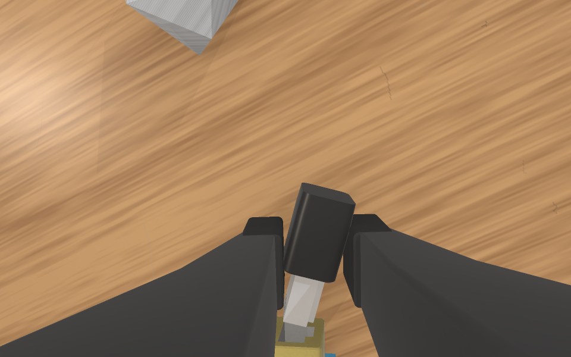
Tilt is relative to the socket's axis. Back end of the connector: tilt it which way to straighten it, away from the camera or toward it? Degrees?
Away from the camera, 2°
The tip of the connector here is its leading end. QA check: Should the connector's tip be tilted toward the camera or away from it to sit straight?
The tip should be tilted 2° toward the camera.
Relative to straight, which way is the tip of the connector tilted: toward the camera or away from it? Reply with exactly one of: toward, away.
away
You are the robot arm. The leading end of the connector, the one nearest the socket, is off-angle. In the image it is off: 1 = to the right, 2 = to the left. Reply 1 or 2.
2
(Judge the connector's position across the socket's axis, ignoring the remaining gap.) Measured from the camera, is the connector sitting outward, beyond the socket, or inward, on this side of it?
Outward
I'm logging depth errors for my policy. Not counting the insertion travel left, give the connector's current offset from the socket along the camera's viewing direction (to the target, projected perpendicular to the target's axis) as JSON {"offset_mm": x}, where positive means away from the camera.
{"offset_mm": 1}
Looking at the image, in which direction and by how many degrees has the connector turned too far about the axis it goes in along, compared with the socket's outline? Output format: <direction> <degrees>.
counterclockwise 8
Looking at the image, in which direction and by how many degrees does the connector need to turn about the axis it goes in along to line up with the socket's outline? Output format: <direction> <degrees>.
clockwise 8
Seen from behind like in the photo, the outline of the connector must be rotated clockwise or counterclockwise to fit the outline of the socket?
clockwise
